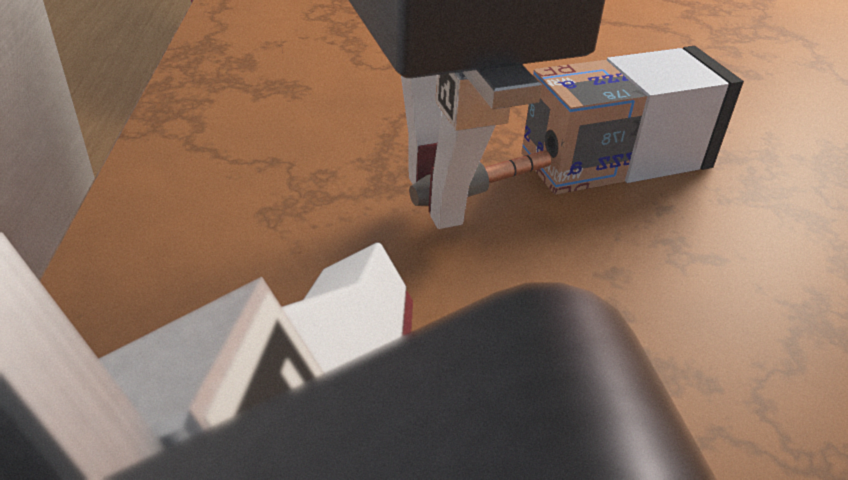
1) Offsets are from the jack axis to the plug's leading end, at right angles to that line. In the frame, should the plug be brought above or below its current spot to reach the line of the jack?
Above
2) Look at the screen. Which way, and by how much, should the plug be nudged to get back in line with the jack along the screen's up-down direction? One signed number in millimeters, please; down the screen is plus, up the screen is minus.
-5.1 mm
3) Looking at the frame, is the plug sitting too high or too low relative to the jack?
Too low
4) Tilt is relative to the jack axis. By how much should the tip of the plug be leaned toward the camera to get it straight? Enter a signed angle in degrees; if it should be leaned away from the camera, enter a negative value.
6°
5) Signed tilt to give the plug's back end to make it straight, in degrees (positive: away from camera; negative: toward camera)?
+6°
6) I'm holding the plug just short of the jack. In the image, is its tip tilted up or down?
Up
